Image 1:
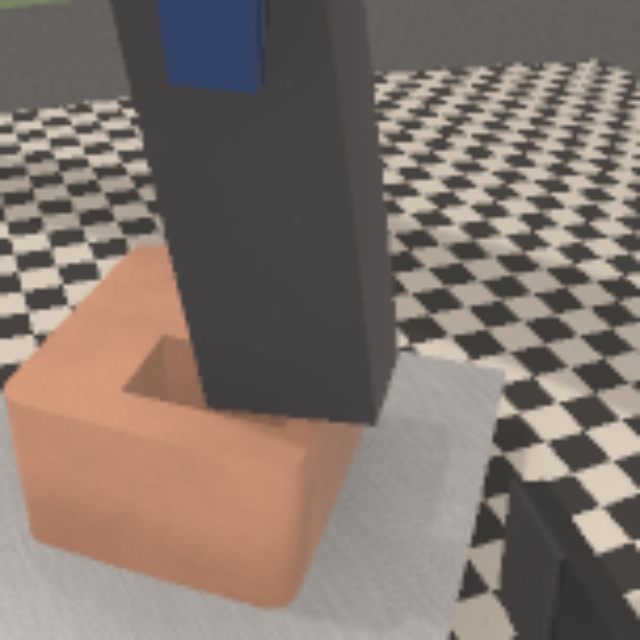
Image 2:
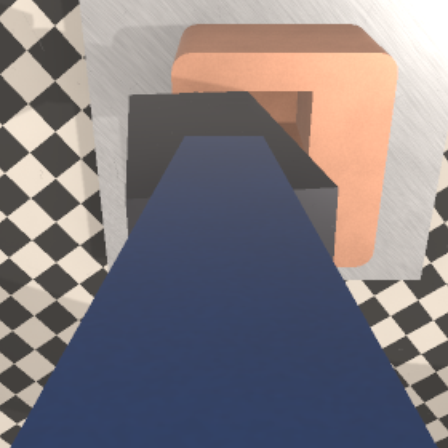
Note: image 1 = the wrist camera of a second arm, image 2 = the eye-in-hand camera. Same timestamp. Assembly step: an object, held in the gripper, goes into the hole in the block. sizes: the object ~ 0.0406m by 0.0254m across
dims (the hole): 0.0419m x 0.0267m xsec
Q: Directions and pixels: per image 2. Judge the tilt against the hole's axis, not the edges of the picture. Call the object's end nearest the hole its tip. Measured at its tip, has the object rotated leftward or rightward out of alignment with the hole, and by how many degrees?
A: Leftward, 8°
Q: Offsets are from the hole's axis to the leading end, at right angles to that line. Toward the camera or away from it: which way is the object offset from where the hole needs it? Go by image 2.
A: Toward
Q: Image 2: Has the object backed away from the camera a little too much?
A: No
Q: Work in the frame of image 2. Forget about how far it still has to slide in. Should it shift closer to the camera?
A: No
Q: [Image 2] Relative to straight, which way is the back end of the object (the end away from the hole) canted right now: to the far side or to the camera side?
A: Camera side
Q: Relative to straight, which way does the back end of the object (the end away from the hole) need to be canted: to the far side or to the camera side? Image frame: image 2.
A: Far side
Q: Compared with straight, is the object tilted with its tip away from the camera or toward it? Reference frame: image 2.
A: It's tilted with its tip away from the camera.
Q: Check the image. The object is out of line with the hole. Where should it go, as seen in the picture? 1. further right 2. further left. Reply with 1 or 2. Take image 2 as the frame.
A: 1
